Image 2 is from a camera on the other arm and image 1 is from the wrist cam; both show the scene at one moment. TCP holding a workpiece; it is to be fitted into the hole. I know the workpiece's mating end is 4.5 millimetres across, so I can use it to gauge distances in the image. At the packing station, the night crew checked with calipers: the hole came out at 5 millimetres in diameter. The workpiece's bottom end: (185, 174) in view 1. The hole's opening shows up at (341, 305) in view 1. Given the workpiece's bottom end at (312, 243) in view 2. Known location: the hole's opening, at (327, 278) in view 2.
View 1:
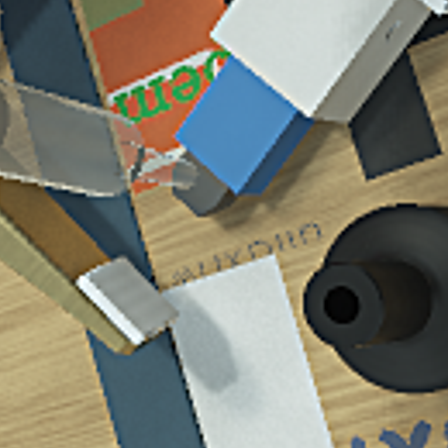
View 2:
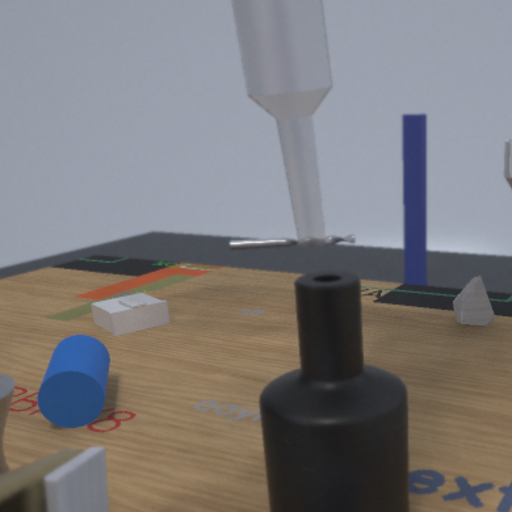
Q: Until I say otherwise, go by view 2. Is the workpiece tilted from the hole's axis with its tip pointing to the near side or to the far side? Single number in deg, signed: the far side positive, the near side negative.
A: 3
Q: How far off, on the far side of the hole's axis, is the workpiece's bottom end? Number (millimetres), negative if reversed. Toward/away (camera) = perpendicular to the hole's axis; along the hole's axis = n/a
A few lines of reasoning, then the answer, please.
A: View 2: tip at (312, 243), hole at (327, 278)
View 1: tip at (185, 174), hole at (341, 305)
Let g be the gap along the axis, d the offset away from view 2's camera, and s the offset to the right in view 2
s ≈ -1.9 mm
In view 2 it looks 4.7 mm out along the axis: 0.97 g + 0.24 d = 4.7
In view 1 it looks -19.3 mm across the axis (down is positive): 0.75 d + 0.66 s = -19.3
Solving: g = 10.8 mm, d = -24.1 mm
=> -24.1
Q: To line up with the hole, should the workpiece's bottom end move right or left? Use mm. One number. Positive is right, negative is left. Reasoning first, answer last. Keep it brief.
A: Tip at (312, 243), hole at (327, 278)
Gap along the axis ≈ 10.8 mm
Pushed straight in, it lands at (317, 320)
Its miss has a component of 12.1 px left
Scale that way ≈ 6.45 px/mm
Offset = 12.1 / 6.45 = 1.9 mm
=> 1.9
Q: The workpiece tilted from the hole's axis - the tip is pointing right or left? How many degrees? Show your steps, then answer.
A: Tip at (312, 243)
20 mm back along its center line: (289, 81)
If it were straight, that would be at (302, 80)
The difference has a component of 13.2 px left
At about 8.29 px/mm, that's 13.2 / 8.29 = 1.6 mm
Its rear end leans asin(1.6 / 20) = 5° that way, so its tip points right
=> 5° right
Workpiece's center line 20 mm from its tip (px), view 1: (103, 153)
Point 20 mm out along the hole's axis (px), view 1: (270, 312)
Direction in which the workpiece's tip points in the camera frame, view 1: [0.63, 0.14, 0.76]
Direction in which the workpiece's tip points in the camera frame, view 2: [0.10, 0.91, 0.41]
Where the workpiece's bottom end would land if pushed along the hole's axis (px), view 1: (225, 177)
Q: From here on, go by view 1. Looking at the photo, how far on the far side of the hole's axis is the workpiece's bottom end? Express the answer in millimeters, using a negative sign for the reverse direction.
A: 16.5
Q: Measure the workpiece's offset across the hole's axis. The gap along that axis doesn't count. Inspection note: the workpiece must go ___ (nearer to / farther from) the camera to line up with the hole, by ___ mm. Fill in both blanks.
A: Nearer to, 16.5 mm
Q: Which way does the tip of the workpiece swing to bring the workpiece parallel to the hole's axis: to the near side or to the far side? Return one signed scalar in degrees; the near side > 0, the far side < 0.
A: 1
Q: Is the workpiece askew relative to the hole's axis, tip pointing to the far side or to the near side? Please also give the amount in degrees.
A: 1° to the far side
